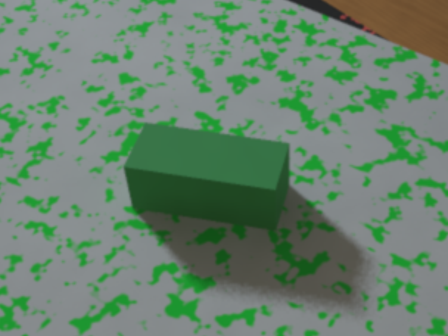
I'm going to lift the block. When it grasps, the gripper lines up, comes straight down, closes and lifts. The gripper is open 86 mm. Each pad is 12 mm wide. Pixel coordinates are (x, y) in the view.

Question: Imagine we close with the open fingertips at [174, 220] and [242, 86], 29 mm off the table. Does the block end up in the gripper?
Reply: No.
